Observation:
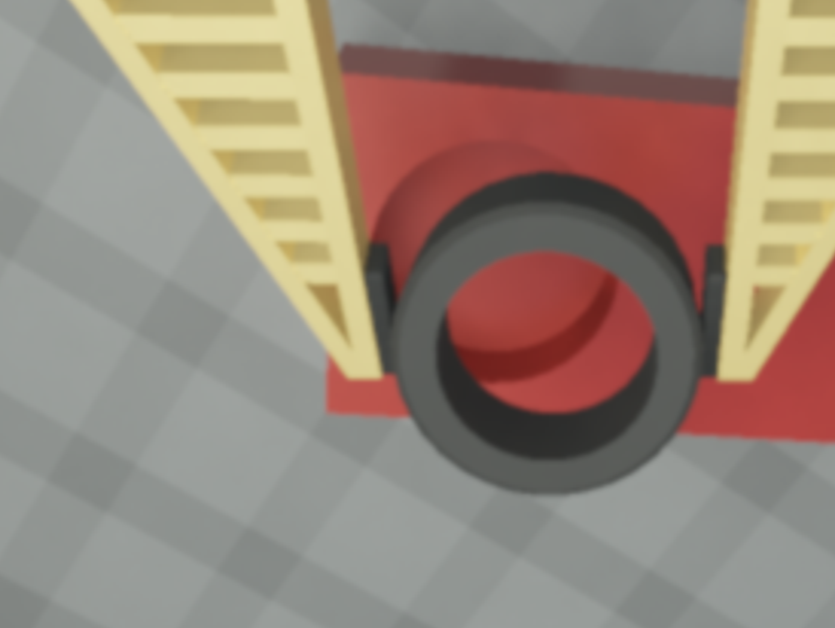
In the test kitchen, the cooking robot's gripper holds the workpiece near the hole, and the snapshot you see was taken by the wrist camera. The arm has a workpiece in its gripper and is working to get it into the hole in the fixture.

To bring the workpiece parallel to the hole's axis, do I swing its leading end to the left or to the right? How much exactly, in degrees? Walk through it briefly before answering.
Leading end at (551, 316)
10 mm back along its center line: (548, 346)
If it were straight, that would be at (555, 346)
The difference has a component of 7.5 px to the left
At about 8.57 px/mm, that's 7.5 / 8.57 = 0.9 mm
Its tail end leans asin(0.9 / 10) = 5° that way, so its leading end points to the right
Answer: left, 5 degrees
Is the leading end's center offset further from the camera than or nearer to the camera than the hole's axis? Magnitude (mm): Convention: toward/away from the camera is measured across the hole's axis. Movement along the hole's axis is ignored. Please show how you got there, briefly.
Leading end at (551, 316), hole at (495, 267)
Gap along the axis ≈ 31.8 mm
Pushed straight in, it lands at (540, 240)
Its miss has a component of 22.6 px nearer to the camera
Scale that way ≈ 6.79 px/mm
Offset = 22.6 / 6.79 = 3.3 mm
Answer: nearer, 3.3 mm
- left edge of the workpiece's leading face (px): (407, 324)
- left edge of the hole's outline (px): (370, 277)
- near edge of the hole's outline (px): (483, 140)
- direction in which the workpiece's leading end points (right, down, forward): [0.01, -0.48, 0.88]
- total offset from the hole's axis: 7.6 mm
